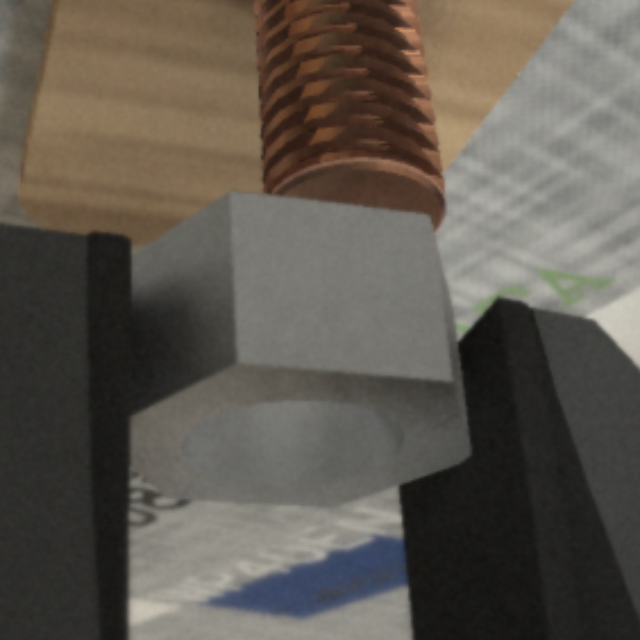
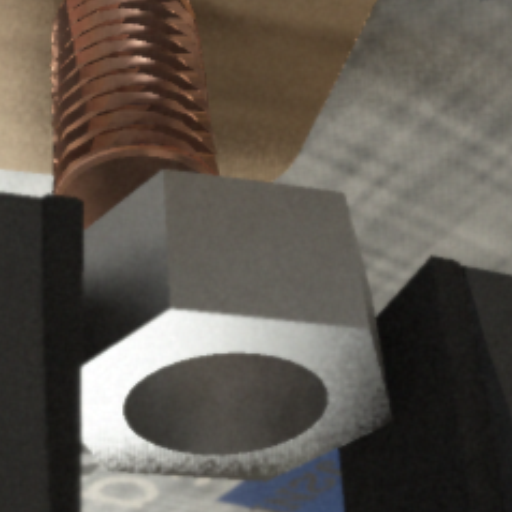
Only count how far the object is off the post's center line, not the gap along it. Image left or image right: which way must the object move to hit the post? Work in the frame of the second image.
Image left
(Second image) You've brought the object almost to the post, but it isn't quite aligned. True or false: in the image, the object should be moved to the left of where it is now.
True
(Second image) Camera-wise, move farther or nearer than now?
Nearer
